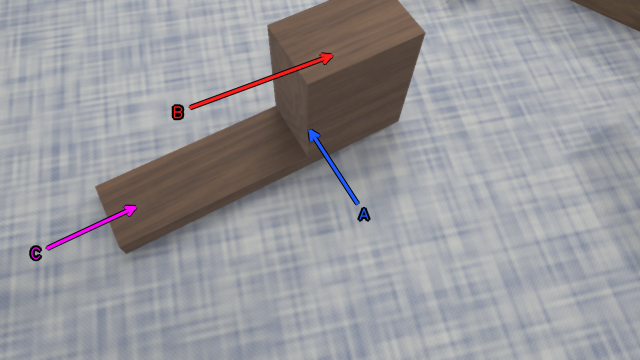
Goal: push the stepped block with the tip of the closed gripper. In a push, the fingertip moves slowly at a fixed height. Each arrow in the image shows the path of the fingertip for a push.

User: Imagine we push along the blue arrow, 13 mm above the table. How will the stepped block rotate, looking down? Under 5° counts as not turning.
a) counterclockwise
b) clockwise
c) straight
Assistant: b
